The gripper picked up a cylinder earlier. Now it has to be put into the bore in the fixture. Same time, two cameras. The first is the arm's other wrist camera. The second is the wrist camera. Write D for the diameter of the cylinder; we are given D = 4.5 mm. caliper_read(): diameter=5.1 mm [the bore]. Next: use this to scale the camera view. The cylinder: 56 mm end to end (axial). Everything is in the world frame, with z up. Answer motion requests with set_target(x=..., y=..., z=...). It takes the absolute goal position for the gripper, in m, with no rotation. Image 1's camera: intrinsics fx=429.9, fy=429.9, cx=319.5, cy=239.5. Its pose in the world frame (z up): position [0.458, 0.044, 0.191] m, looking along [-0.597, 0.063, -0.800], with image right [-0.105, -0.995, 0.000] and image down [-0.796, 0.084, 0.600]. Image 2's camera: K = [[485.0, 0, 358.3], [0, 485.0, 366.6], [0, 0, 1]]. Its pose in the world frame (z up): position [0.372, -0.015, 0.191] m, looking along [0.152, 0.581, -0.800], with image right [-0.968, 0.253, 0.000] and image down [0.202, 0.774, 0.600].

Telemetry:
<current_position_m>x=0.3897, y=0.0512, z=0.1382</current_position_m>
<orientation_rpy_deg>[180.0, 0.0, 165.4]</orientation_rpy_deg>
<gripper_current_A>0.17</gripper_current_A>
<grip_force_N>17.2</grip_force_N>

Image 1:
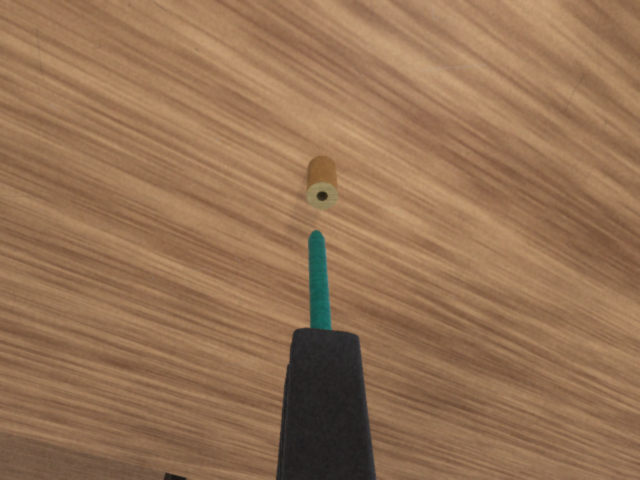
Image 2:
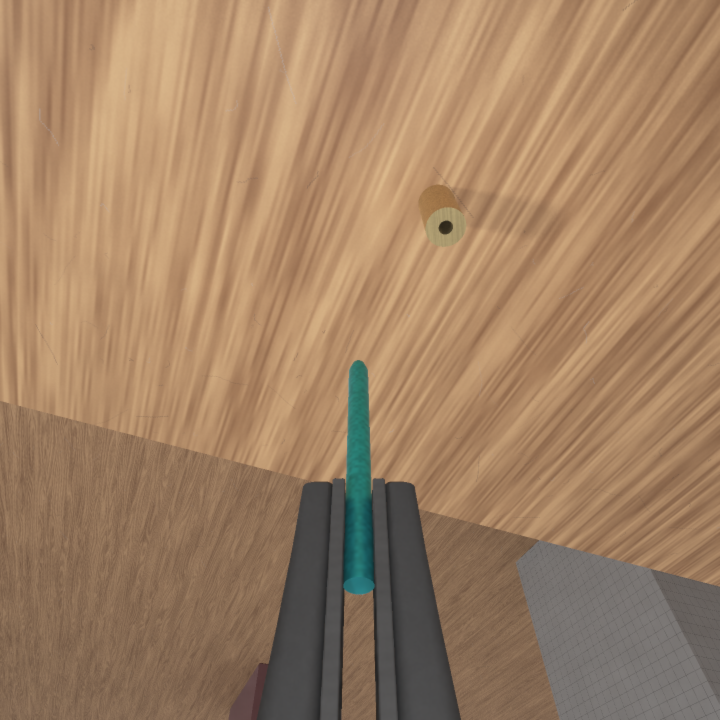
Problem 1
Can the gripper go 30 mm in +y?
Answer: set_target(x=0.3897, y=0.0812, z=0.1382)
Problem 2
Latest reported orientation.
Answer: [180.0, 0.0, 165.4]
